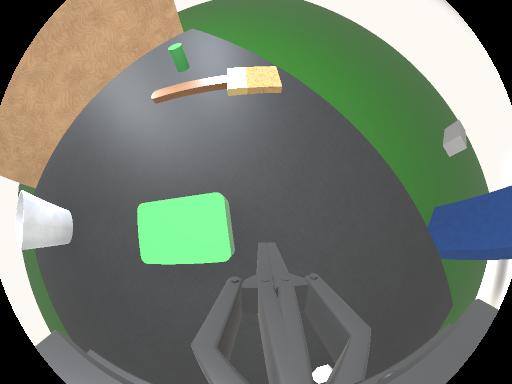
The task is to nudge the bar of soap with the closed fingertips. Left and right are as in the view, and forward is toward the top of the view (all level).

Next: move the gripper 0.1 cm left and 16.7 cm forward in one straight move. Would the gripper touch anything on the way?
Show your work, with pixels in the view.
Path of the gripper's tip: (266, 252) to (262, 96)
Height above the table: 1.8 cm to 1.8 cm
Nothing is in the way.
Answer: No
